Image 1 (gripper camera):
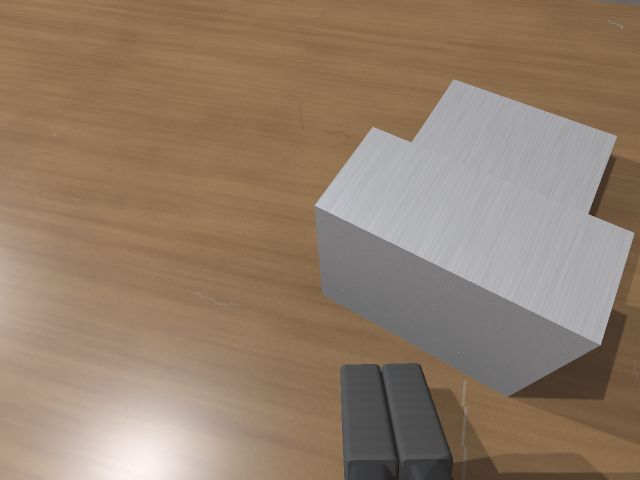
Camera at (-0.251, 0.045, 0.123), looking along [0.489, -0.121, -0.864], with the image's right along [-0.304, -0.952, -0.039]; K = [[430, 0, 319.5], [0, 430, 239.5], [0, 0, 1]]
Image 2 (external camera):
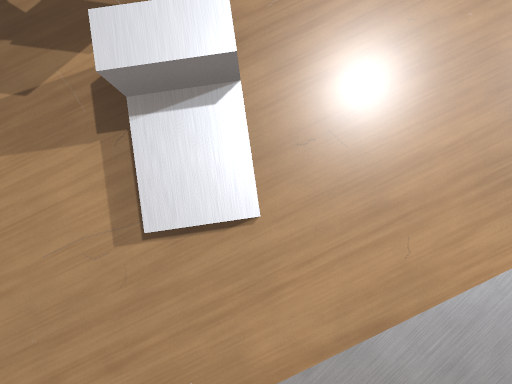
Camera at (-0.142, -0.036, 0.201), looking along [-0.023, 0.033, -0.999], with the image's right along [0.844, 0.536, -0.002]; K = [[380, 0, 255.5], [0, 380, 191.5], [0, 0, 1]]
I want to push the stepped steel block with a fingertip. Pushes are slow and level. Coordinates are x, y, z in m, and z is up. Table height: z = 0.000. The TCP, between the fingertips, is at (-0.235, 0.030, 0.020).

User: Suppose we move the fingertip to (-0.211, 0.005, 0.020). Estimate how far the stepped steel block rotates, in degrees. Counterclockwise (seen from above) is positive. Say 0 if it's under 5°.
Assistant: 0

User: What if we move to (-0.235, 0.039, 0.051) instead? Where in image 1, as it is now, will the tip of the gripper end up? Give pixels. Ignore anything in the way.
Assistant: (346, 371)
